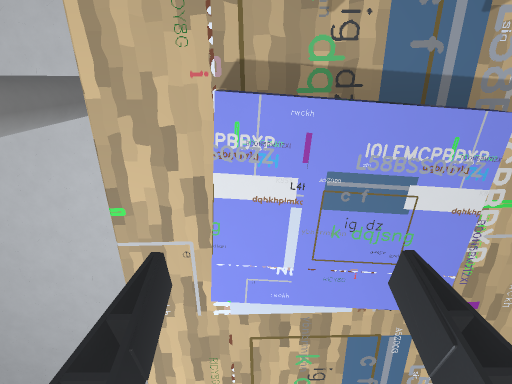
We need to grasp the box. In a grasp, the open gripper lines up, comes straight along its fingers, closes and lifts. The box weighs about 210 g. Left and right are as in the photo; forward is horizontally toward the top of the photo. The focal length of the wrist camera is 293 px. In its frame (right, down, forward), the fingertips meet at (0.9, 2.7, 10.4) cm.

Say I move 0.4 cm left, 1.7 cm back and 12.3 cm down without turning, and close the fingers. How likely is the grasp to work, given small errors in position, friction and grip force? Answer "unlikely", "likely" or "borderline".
unlikely

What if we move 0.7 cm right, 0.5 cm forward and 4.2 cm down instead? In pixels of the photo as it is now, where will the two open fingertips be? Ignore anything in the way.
(204, 207) and (370, 206)

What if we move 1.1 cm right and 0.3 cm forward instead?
(197, 262) and (425, 260)

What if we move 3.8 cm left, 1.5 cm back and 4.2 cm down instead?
(118, 244) and (277, 243)

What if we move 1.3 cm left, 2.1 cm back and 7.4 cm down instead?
(182, 224) and (312, 223)

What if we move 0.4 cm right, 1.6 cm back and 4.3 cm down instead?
(203, 243) and (359, 242)

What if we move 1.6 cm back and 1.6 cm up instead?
(160, 339) and (407, 336)

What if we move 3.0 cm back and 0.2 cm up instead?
(175, 337) and (383, 335)

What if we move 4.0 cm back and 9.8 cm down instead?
(211, 232) and (323, 231)
